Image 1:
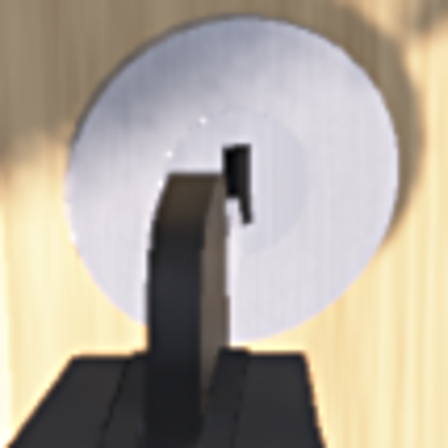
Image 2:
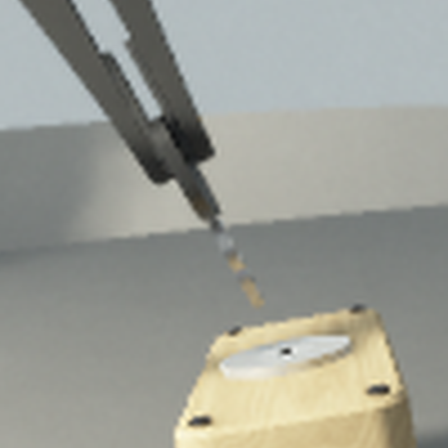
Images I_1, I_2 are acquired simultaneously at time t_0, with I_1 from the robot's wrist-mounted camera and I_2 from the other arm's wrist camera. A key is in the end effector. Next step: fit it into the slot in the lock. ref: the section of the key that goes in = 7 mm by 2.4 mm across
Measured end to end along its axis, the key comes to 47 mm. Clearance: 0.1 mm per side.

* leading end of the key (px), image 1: (225, 233)
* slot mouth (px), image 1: (237, 185)
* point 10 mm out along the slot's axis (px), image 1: (266, 224)
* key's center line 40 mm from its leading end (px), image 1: (183, 407)
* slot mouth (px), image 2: (285, 351)
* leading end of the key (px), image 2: (260, 306)
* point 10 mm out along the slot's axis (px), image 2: (277, 306)
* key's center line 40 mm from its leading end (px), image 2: (172, 145)
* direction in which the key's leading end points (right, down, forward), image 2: [0.48, 0.88, 0.07]
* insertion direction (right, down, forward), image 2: [0.21, 0.95, 0.21]
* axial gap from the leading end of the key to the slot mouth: 0.0109 m
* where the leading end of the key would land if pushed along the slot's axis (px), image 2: (269, 354)
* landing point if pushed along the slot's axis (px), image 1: (195, 190)
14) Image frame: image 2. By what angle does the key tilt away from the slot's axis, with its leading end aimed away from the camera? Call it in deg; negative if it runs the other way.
-6
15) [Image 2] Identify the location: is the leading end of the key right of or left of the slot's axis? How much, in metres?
left, 0.0036 m
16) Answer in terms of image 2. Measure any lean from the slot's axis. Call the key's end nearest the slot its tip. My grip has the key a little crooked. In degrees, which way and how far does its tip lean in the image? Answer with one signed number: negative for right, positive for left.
-17°
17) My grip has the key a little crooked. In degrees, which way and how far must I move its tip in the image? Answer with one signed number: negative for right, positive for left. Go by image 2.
17°
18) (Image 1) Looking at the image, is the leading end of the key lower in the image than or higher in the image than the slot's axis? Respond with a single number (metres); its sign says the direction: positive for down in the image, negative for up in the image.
0.0000
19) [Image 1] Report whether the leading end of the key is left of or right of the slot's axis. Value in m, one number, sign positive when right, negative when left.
-0.0036
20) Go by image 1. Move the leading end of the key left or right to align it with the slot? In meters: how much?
right, 0.0036 m
